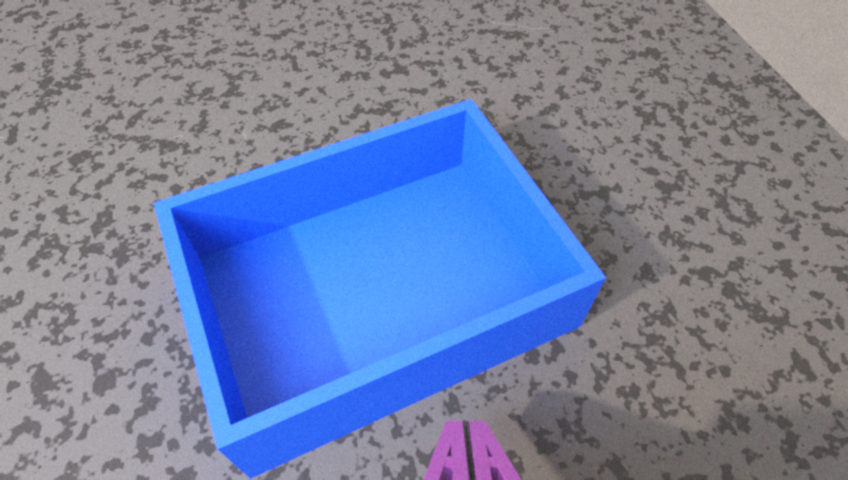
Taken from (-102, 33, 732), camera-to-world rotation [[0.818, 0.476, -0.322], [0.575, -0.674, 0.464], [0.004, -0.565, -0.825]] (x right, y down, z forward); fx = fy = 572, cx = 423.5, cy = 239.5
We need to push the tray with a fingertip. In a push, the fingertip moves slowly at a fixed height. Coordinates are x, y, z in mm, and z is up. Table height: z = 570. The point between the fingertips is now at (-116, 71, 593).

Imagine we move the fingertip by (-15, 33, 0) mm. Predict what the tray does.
It slides, and turns counterclockwise by about 15° (seen from above).
